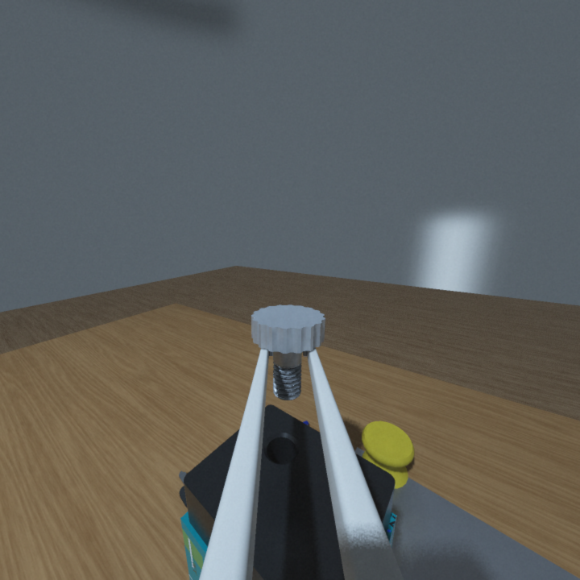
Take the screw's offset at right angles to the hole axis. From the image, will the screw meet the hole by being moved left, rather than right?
Yes
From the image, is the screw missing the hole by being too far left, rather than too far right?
No
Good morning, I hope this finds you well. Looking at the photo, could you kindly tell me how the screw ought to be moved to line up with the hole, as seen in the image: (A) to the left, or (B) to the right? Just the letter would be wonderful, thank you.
A
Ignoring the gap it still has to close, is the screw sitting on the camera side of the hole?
No
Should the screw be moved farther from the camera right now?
No
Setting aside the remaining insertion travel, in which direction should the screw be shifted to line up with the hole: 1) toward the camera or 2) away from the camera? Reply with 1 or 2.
1
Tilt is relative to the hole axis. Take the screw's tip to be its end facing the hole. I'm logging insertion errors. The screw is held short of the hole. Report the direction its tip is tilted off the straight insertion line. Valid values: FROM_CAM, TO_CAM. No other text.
TO_CAM
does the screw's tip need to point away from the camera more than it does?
yes
